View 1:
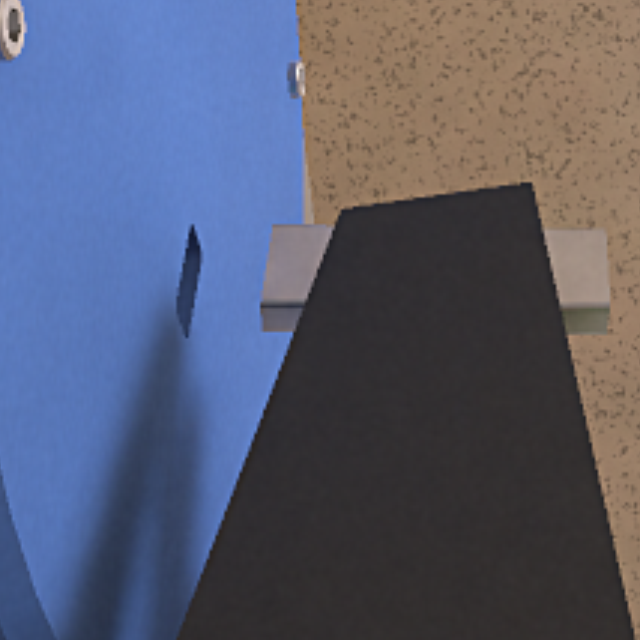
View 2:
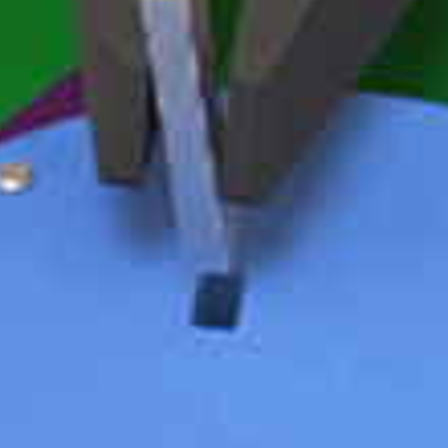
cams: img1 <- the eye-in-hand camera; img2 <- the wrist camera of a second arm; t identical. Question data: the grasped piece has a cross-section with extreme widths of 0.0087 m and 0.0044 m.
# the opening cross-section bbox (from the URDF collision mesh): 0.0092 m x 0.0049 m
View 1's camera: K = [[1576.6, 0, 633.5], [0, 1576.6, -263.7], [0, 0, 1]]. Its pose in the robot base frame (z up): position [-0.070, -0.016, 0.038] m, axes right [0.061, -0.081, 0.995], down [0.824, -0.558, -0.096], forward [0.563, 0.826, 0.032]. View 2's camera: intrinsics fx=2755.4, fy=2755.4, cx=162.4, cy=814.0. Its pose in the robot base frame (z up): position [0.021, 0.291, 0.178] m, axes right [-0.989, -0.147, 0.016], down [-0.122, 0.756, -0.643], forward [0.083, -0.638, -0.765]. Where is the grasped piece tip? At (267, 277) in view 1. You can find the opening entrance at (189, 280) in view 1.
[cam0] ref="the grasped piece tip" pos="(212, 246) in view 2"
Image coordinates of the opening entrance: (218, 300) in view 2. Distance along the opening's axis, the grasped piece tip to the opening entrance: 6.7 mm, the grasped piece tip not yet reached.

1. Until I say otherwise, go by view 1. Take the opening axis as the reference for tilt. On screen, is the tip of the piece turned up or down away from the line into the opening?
up
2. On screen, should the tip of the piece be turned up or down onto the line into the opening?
down
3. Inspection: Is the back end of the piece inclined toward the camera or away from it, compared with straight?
The back end is inclined 7° away from the camera.
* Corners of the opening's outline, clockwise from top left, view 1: (191, 219), (203, 254), (187, 342), (174, 307)
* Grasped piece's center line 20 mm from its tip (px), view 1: (494, 279)
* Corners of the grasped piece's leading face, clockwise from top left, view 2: (197, 220), (240, 218), (228, 272), (184, 273)
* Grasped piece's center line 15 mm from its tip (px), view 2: (192, 116)
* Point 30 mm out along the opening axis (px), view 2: (228, 44)
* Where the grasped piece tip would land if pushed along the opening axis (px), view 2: (210, 299)
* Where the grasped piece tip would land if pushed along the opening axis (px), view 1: (191, 285)
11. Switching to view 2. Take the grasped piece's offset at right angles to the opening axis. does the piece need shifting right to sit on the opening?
yes
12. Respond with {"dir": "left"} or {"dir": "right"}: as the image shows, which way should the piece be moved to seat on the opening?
{"dir": "right"}
